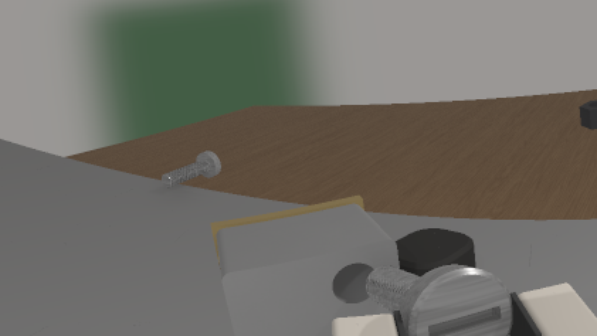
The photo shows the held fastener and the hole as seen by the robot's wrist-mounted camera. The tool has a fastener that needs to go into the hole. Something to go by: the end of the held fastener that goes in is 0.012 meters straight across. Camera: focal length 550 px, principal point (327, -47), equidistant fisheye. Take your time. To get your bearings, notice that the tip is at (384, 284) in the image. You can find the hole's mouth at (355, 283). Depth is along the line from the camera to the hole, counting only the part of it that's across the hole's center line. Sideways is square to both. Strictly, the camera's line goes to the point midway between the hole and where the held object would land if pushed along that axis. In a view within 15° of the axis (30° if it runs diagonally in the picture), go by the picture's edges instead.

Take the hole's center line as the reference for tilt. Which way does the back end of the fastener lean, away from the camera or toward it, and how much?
Toward the camera, 15 degrees.

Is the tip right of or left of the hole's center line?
right

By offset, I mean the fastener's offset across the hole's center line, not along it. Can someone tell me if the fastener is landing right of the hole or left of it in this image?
It's landing right of it.

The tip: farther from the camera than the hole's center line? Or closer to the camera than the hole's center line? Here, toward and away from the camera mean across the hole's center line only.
farther

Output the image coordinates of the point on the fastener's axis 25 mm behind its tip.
(414, 298)

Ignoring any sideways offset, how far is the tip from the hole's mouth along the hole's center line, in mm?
2 mm

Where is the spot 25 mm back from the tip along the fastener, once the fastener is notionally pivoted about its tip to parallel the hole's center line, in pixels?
(417, 323)

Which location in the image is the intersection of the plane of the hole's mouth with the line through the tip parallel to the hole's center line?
(382, 281)
